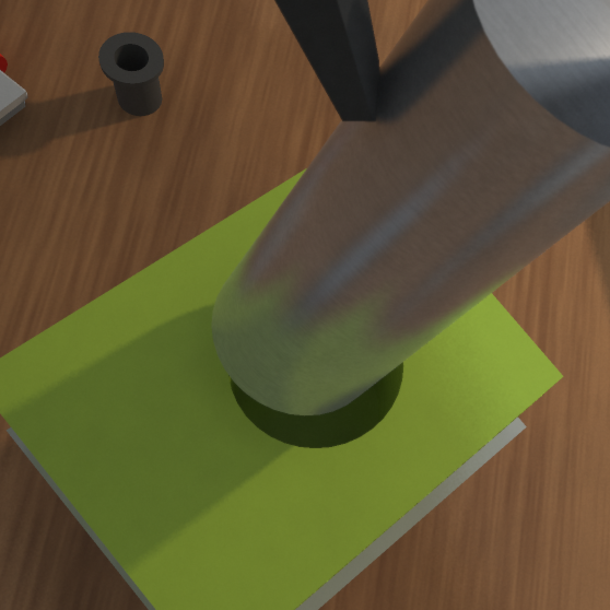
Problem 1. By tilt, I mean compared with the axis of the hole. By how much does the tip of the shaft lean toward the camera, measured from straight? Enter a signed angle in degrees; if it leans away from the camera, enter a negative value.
7°
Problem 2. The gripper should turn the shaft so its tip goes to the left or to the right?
So the tip goes to the right.
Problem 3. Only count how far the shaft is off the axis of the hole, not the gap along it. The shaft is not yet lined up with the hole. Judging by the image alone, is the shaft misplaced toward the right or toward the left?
Toward the left
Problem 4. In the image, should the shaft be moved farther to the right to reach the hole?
Yes
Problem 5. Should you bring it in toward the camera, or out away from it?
In toward the camera
